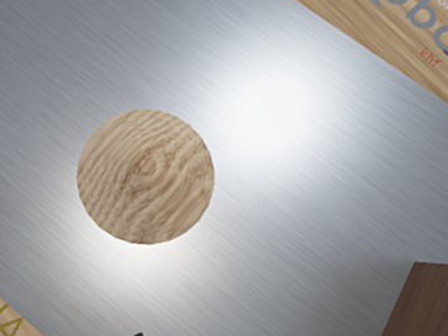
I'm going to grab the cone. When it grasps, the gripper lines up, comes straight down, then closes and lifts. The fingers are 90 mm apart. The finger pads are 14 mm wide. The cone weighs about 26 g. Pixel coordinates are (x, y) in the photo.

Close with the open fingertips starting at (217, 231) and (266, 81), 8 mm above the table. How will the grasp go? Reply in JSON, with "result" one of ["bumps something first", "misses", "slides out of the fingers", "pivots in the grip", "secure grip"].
{"result": "misses"}
